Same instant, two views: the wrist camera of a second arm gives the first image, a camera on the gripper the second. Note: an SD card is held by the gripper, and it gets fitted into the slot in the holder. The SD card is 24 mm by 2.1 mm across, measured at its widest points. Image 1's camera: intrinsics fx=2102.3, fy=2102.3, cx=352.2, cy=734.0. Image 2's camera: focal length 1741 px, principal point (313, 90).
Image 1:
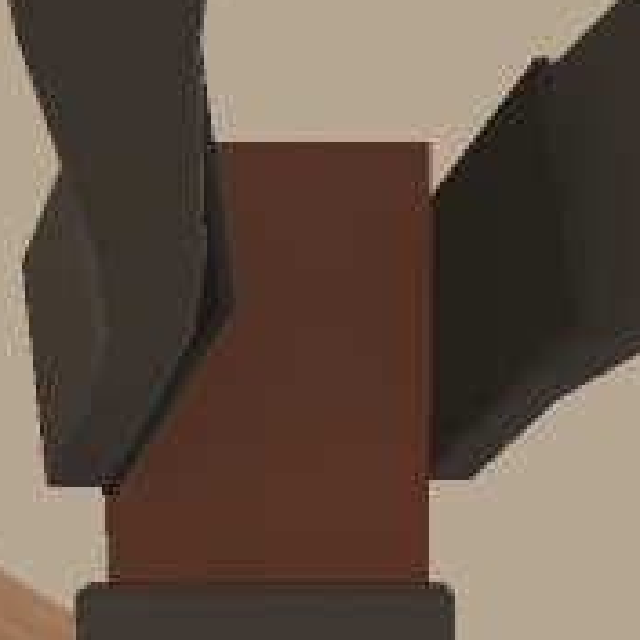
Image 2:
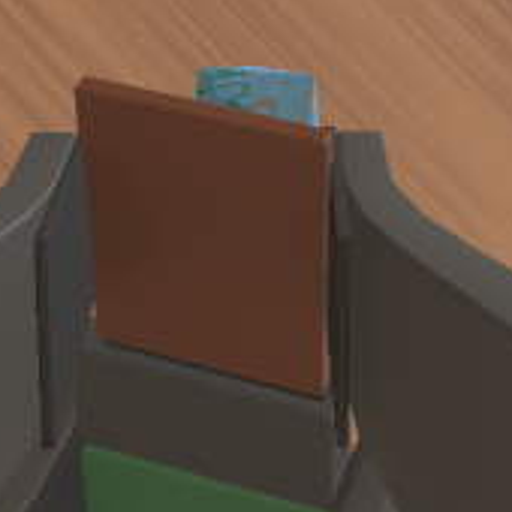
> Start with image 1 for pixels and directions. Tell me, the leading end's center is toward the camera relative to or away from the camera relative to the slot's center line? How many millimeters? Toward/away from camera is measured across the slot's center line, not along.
0.0 mm
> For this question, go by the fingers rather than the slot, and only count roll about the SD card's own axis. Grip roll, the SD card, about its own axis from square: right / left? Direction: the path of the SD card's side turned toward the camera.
left
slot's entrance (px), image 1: (266, 585)
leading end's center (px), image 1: (268, 583)
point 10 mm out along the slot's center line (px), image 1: (265, 451)
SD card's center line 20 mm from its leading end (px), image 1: (266, 312)
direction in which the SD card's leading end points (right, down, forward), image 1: [0.00, 0.98, 0.18]
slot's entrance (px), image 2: (210, 361)
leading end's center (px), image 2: (211, 361)
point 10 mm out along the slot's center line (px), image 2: (207, 288)
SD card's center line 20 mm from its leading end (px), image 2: (205, 209)
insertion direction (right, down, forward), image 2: [-0.01, 0.80, 0.60]
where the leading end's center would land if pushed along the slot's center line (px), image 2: (211, 362)
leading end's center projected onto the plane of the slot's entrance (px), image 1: (268, 585)
